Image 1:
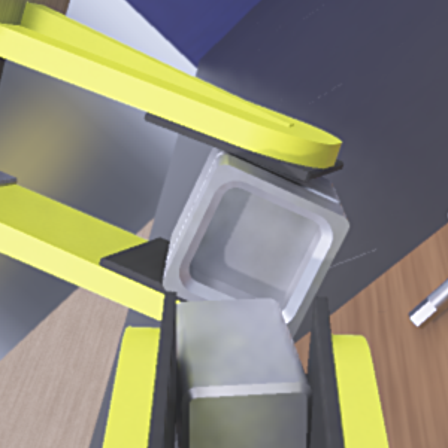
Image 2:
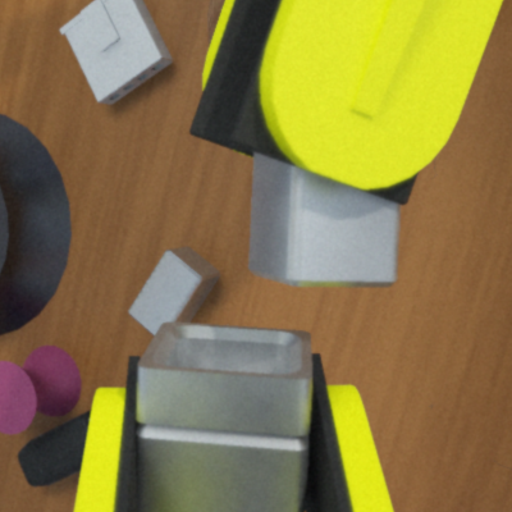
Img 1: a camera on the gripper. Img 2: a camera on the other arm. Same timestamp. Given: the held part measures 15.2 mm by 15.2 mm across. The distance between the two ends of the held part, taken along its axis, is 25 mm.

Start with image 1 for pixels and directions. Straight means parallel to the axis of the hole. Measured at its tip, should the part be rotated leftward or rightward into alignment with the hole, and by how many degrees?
Rightward, 6°
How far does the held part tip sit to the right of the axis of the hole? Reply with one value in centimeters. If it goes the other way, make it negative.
-0.48
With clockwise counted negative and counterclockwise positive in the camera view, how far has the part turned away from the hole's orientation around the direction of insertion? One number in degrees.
+25°
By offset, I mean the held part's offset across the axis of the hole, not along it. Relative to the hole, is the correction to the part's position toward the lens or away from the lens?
Toward the lens
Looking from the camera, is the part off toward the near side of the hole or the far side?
Far side
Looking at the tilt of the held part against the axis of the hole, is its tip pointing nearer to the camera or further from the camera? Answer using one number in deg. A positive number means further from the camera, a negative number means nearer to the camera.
-3
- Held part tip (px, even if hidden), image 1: (225, 347)
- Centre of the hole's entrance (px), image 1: (255, 254)
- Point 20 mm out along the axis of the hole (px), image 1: (259, 304)
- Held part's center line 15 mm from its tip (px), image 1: (237, 402)
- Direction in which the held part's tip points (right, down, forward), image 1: [-0.10, -0.24, 0.96]
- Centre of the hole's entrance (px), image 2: (230, 347)
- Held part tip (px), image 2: (319, 280)
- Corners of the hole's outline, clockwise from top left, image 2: (179, 327), (291, 334), (289, 371), (161, 362)
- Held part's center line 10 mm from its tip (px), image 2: (323, 204)
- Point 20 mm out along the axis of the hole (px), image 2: (236, 199)
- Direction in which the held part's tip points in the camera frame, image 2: [-0.05, 1.00, 0.03]
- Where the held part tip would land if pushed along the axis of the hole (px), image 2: (315, 352)
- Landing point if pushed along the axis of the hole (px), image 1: (225, 320)
